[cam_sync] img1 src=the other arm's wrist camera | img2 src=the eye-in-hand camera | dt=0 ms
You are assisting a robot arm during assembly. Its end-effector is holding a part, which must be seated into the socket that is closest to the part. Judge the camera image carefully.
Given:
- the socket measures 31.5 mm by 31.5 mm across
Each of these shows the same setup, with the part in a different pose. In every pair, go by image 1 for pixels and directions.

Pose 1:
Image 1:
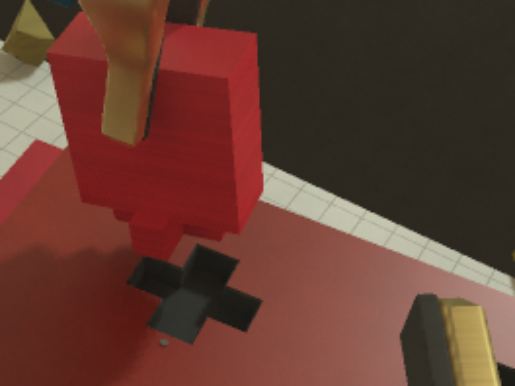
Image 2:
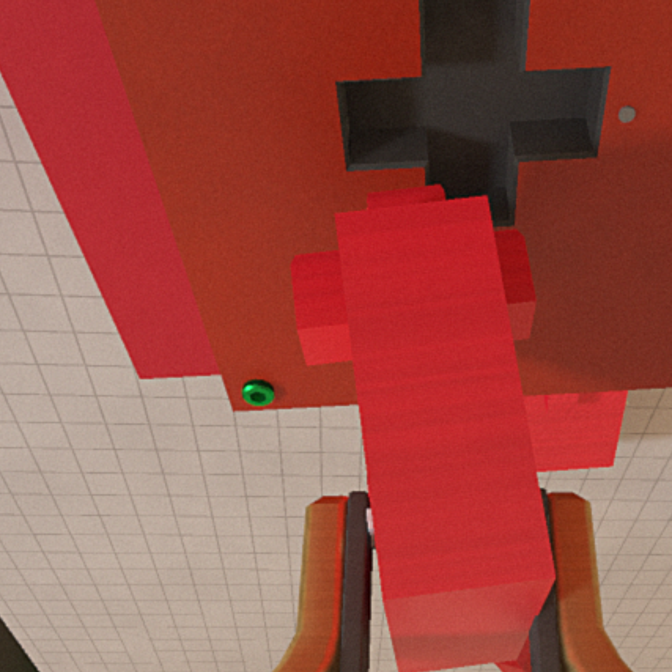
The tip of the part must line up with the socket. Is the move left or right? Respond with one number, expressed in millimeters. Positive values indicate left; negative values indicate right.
-8.4
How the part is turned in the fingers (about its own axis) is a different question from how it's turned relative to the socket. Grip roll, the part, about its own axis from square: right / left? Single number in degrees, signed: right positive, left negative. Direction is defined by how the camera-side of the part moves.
-1
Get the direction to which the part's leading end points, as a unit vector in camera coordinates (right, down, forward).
[0.14, 0.62, 0.77]
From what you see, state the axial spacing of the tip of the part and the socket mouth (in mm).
11.7 mm

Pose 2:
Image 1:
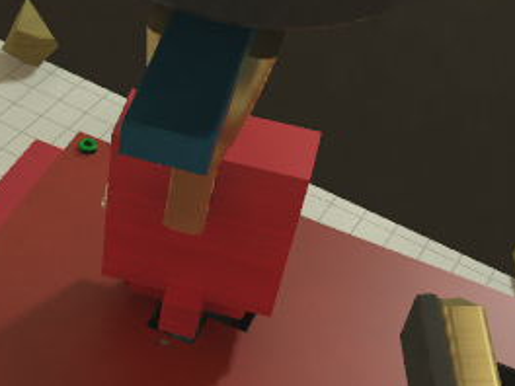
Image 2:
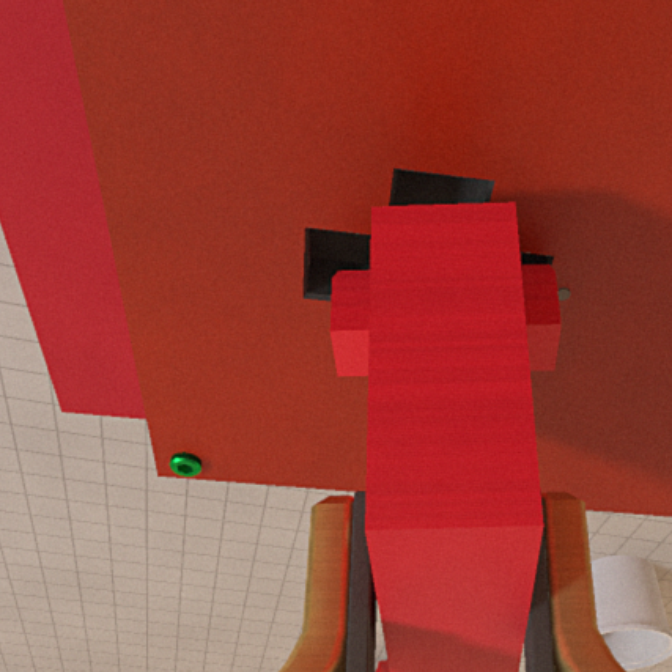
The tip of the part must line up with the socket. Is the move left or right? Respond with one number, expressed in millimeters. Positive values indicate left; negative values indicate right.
-1.3
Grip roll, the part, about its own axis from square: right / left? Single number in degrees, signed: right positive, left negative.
0
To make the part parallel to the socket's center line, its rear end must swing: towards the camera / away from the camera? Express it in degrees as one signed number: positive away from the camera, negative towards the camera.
1
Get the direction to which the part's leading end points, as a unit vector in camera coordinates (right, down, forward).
[-0.08, 0.60, 0.79]
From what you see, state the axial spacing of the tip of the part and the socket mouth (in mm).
1.5 mm

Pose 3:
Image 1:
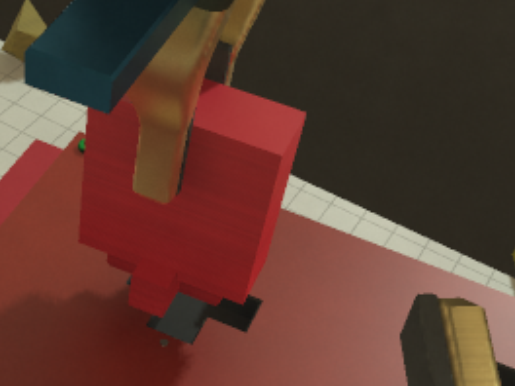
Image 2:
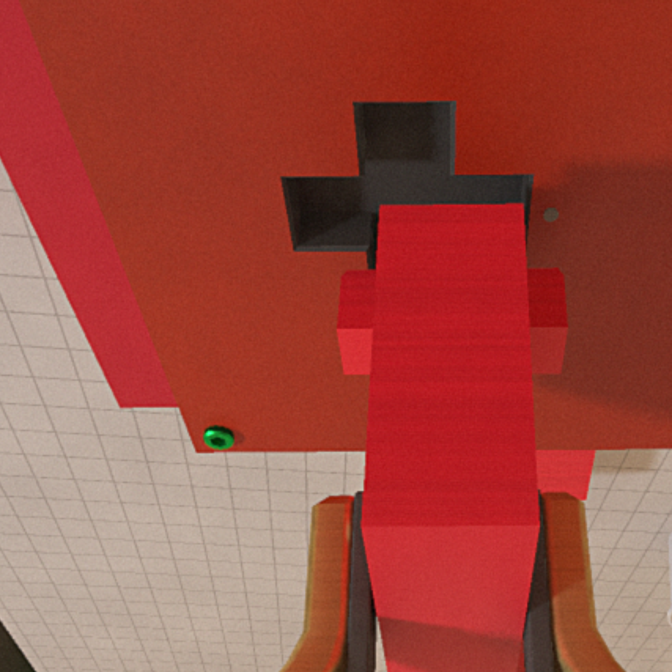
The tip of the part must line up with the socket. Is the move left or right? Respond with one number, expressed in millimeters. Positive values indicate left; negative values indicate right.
-7.1
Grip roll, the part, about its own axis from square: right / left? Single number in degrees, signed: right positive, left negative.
0
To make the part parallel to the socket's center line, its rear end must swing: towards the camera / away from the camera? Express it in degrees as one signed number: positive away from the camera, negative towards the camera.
-1
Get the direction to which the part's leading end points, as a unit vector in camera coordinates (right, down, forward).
[-0.09, 0.63, 0.77]
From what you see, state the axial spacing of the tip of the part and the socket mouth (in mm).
8.4 mm
